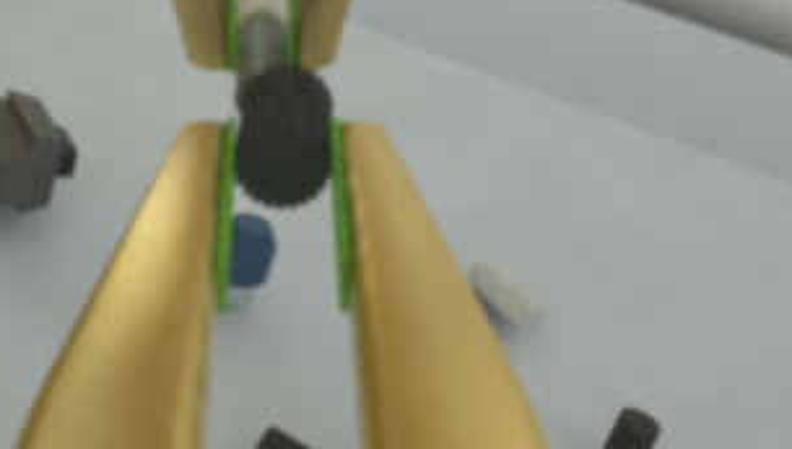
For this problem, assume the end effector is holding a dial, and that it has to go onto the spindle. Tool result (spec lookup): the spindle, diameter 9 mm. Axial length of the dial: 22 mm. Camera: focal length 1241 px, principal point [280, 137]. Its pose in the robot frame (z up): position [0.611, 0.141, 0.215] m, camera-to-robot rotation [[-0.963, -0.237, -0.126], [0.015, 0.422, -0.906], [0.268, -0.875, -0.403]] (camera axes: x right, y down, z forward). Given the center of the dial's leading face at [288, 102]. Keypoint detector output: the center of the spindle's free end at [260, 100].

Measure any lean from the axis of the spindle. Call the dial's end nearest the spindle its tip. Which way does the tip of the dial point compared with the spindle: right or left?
Right

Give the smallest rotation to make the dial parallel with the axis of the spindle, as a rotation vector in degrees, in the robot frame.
[2, 0, 2]

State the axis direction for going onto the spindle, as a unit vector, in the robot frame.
[0.00, -1.00, 0.06]

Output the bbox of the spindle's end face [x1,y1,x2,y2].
[234, 76, 287, 123]

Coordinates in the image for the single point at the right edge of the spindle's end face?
[287, 100]

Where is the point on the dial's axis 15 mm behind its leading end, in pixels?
[283, 147]

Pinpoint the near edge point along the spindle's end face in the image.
[260, 75]

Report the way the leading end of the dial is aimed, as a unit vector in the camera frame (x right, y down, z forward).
[0.05, -0.49, 0.87]

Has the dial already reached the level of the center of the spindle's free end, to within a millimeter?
Yes

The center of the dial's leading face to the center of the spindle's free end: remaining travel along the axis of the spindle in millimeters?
0.8 mm

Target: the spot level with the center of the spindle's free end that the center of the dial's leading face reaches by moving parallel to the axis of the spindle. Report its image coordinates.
[288, 100]
